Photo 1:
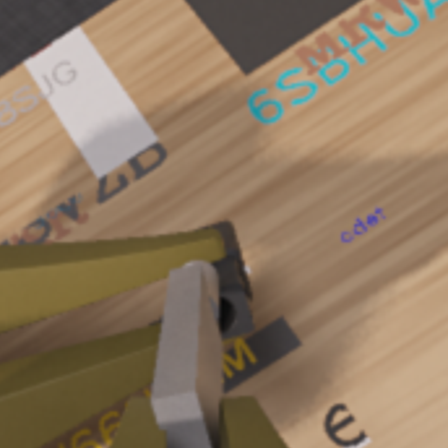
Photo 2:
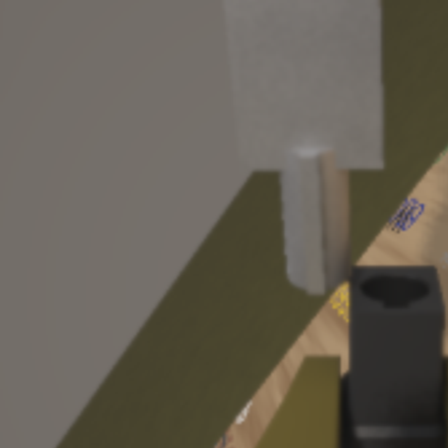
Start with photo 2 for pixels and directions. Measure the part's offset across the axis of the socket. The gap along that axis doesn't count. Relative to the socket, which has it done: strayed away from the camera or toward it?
toward
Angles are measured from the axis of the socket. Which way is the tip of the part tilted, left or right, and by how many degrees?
Right, 2 degrees
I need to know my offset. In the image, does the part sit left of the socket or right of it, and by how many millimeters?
Left of it, 12 mm
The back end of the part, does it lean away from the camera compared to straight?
No
